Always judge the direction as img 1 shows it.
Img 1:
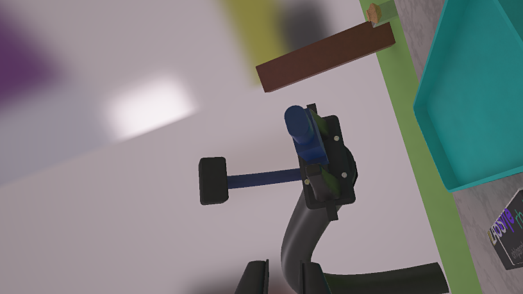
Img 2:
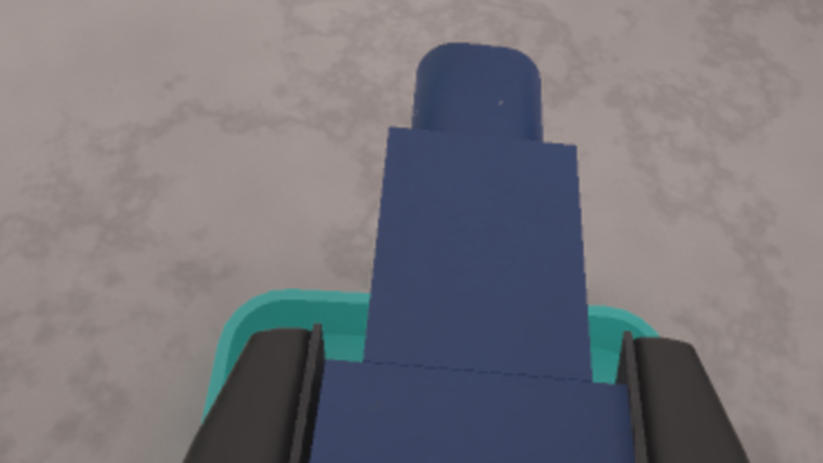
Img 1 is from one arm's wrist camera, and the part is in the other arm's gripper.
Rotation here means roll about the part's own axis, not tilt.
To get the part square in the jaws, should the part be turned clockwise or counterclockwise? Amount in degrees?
Clockwise, 6°

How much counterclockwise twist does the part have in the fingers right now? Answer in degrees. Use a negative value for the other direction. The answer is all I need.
+6
